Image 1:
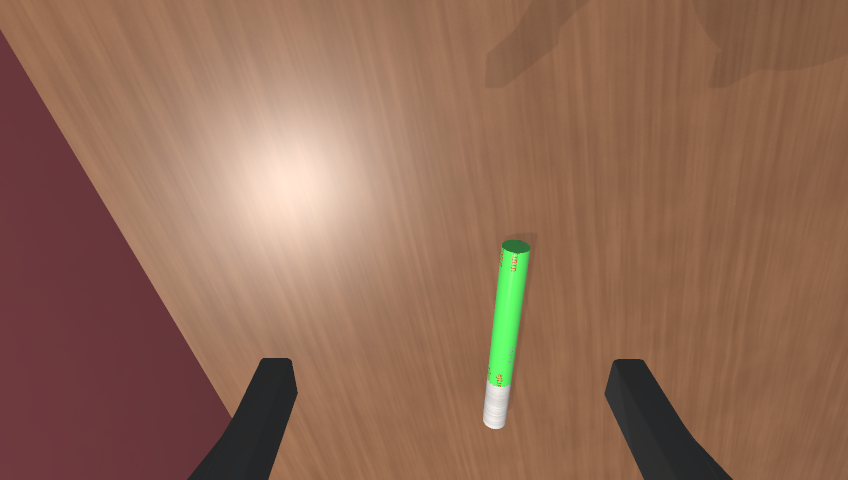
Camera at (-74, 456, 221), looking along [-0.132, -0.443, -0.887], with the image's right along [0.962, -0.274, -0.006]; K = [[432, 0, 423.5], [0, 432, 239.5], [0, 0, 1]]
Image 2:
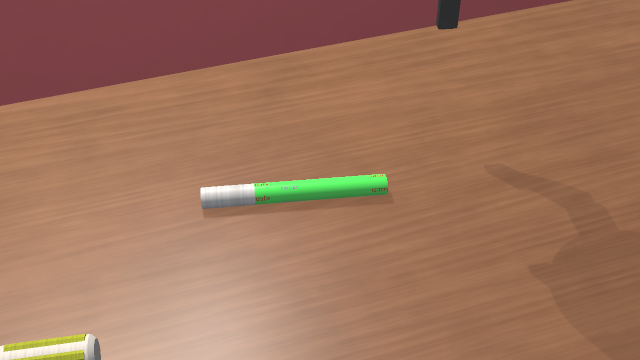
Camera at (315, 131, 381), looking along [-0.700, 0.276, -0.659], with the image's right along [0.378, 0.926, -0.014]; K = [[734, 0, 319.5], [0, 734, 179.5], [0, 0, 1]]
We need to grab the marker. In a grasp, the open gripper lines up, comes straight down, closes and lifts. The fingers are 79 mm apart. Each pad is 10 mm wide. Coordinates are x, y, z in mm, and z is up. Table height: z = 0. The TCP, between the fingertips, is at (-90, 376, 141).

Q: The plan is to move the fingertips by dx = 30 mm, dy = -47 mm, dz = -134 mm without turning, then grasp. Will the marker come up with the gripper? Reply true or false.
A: true

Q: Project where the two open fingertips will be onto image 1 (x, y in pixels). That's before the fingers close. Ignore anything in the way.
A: (442, 248) and (581, 248)
